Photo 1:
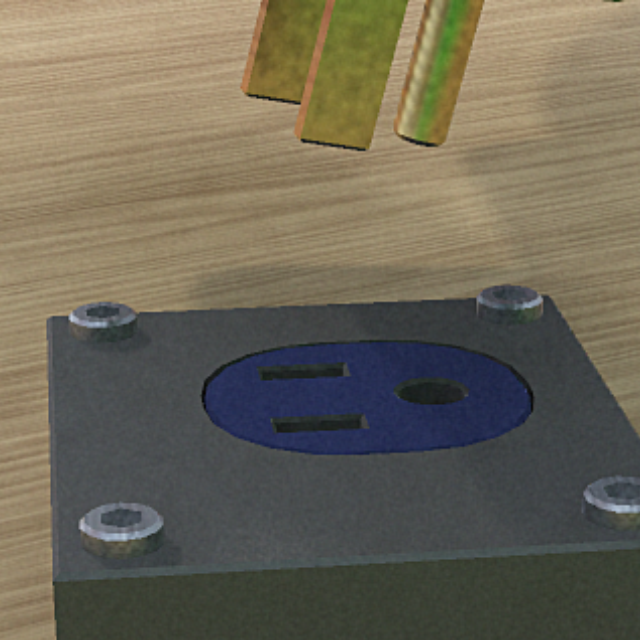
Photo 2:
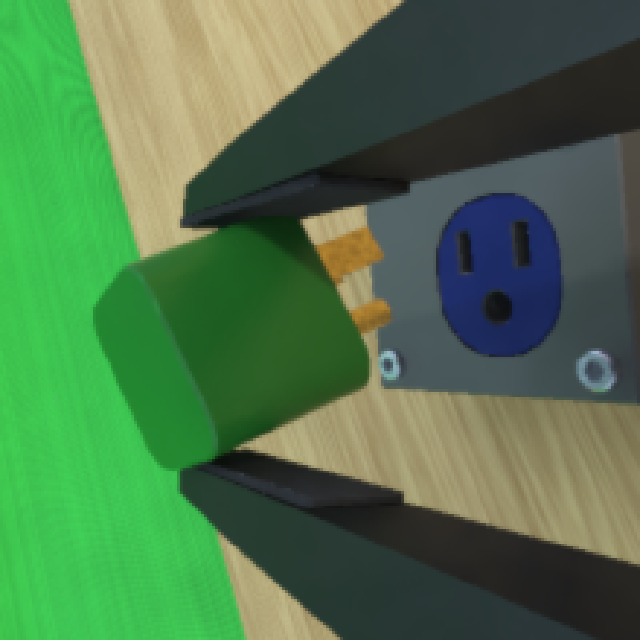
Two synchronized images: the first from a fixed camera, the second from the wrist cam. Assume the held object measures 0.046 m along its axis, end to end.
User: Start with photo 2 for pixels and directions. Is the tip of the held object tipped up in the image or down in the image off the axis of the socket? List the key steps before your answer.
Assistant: Tip at (368, 281)
30 mm back along its center line: (227, 340)
If it were straight, that would be at (217, 296)
The difference has a component of 44.8 px down in the image
At about 5.96 px/mm, that's 44.8 / 5.96 = 7.5 mm
Its back end leans asin(7.5 / 30) = 14° that way, so its tip points up in the image
So: Up
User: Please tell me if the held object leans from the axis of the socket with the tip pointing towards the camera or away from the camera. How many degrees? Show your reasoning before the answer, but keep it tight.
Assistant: If it were straight, the held object would be seen about 52° from end-on
It's seen about 52° from end-on
Its back end leans 52 - 52 = 0°
So: 0°
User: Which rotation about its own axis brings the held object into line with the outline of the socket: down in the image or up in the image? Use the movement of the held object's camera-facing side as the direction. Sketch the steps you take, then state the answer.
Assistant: Across its tip, its midline runs from (346, 240) to (389, 322)
Matched to the socket, that would run from (354, 237) to (381, 324)
So it's rolled about 15° up in the image
So: Down
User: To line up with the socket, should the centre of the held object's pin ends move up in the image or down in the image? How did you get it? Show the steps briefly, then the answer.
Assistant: Tip at (368, 281), socket at (493, 276)
Gap along the axis ≈ 25.3 mm
Pushed straight in, it lands at (481, 269)
Its miss has a component of 7.3 px up in the image
Scale that way ≈ 5.39 px/mm
Offset = 7.3 / 5.39 = 1.4 mm
So: Down
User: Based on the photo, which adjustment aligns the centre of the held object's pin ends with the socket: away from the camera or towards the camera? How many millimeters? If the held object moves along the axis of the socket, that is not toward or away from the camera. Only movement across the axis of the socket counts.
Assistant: 2.7 mm towards
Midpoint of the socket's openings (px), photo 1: (367, 393)
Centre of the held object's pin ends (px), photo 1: (356, 130)
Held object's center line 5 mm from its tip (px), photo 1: (371, 73)
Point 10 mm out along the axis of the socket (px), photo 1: (367, 289)
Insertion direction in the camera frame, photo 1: [0.00, 0.91, 0.41]
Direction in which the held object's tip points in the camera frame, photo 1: [-0.25, 0.90, 0.36]
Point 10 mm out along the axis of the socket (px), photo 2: (449, 280)
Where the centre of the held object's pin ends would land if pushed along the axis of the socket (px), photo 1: (356, 405)
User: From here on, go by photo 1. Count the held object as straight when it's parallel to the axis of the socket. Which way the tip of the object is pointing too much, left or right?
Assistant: It points too much to the left.
